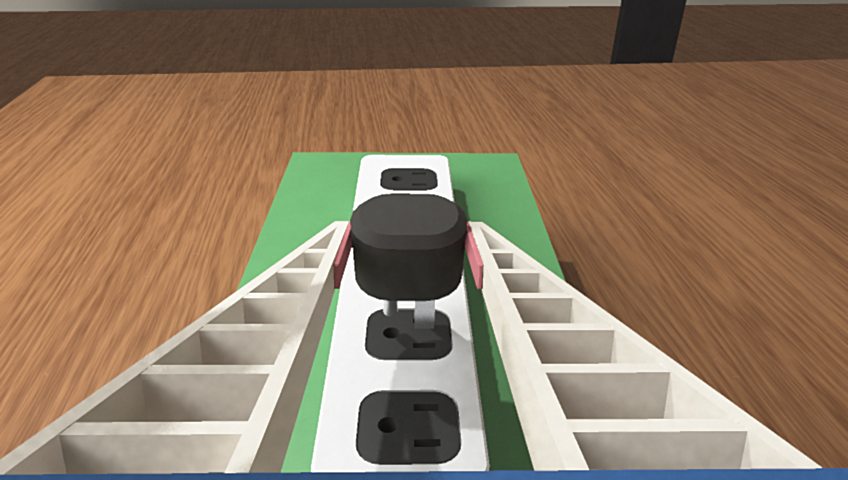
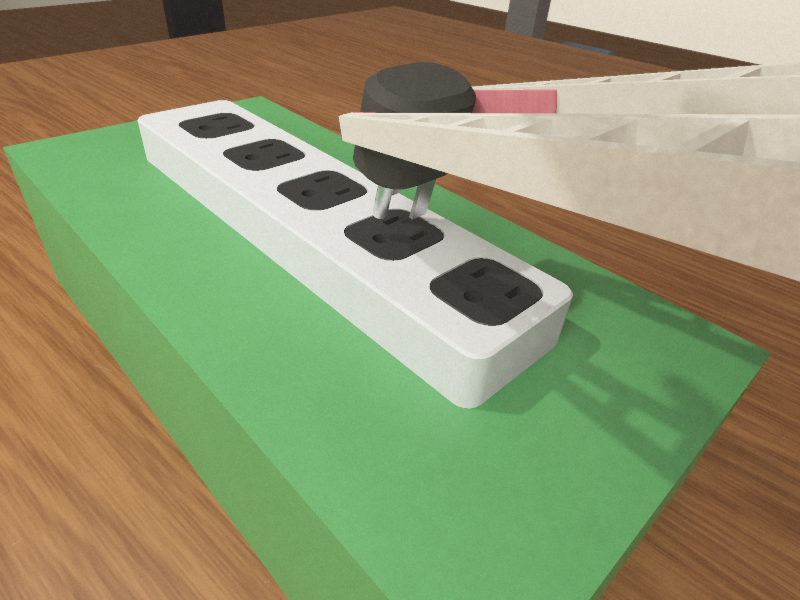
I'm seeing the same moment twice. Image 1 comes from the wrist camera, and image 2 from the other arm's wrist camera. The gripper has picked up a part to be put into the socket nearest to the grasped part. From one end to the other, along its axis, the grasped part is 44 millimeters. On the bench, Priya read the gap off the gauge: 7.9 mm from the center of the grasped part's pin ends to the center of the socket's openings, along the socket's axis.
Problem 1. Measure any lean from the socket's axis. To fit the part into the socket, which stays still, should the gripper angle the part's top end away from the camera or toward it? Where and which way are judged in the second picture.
Angle the top end 8.3 degrees away from the camera.

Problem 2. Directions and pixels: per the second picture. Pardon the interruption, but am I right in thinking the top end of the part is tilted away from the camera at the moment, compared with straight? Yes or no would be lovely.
No

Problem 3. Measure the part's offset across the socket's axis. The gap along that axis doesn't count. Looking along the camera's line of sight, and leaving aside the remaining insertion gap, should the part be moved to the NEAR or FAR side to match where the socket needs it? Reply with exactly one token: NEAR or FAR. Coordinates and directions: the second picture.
NEAR

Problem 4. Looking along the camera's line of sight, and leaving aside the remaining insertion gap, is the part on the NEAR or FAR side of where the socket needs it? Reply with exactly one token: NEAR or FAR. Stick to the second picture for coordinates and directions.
FAR

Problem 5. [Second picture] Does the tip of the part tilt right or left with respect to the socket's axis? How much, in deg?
8.3° left

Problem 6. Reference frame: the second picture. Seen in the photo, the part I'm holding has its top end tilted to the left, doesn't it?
No
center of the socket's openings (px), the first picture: [408, 332]
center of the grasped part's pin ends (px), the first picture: [408, 312]
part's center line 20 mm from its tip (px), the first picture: [408, 270]
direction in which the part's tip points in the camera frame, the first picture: [-0.02, 0.73, 0.69]
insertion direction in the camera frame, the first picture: [-0.02, 0.85, 0.53]
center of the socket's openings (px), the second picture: [394, 232]
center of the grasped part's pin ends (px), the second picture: [392, 210]
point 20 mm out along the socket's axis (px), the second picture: [398, 176]
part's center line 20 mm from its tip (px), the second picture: [405, 156]
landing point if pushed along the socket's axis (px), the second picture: [391, 231]
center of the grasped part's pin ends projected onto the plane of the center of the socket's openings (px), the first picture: [408, 330]

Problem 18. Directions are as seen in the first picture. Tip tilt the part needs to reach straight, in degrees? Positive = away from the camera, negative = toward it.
-11.7°
